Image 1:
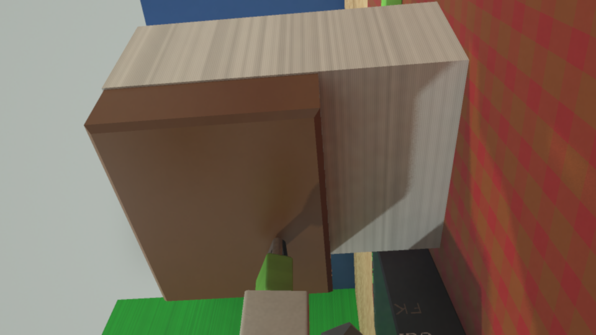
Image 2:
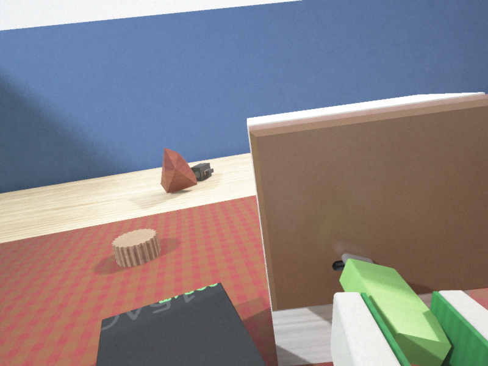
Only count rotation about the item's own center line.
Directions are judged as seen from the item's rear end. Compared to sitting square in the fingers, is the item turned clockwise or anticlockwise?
Clockwise

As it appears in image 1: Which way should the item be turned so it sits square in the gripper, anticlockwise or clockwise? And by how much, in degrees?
Anticlockwise, 16 deg

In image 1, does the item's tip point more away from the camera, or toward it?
Away
